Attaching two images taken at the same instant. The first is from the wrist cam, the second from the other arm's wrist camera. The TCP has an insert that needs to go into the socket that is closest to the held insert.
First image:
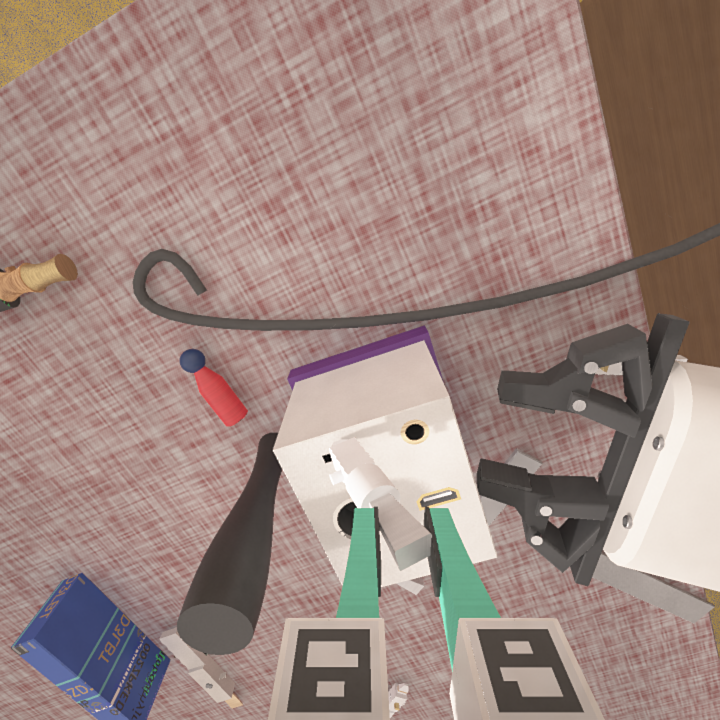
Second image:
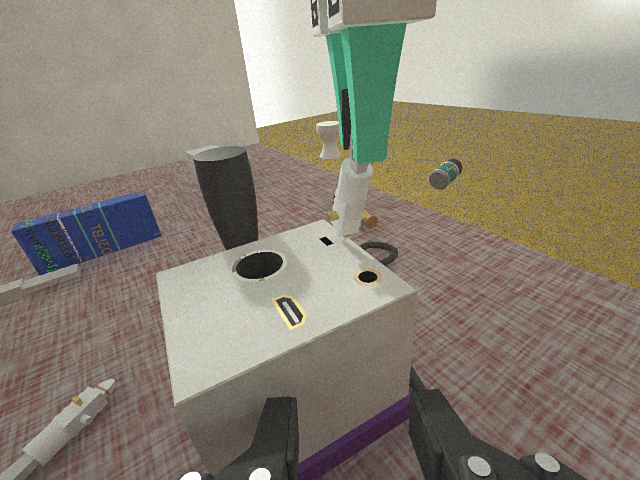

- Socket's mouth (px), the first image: (333, 456)
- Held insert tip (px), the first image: (337, 442)
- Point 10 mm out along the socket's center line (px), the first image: (331, 473)
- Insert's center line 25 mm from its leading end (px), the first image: (362, 477)
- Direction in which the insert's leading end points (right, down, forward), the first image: [-0.35, -0.25, 0.90]
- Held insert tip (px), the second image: (341, 238)
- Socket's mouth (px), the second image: (326, 241)
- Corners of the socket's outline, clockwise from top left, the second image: (318, 238), (325, 236), (334, 243), (326, 246)
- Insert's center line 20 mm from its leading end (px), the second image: (348, 206)
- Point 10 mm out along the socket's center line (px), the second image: (324, 221)
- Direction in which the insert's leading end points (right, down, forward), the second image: [-0.08, 0.65, 0.76]
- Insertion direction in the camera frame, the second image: [0.08, 0.86, 0.50]
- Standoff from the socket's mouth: 1 mm
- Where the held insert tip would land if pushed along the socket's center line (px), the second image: (341, 240)
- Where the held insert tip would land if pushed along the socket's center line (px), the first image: (337, 441)
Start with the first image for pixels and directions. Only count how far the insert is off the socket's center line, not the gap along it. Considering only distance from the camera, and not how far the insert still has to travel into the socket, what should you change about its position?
Move it farther from the camera
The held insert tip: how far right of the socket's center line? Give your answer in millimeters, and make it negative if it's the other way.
+1
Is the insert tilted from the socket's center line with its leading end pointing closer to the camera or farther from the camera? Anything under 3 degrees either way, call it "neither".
Farther
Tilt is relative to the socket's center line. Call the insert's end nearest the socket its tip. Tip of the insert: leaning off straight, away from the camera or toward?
Away
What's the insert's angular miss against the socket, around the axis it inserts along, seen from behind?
6.3 degrees clockwise
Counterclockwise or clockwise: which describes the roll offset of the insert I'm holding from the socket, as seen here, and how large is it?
Clockwise, 6.3°.
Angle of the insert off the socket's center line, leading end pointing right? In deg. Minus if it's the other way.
-19.7
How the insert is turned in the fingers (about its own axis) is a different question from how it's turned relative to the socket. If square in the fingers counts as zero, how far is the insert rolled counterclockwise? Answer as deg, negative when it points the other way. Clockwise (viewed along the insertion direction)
+14.3
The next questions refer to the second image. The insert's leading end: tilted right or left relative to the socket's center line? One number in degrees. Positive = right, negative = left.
-9.4
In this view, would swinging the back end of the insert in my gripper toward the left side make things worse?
No
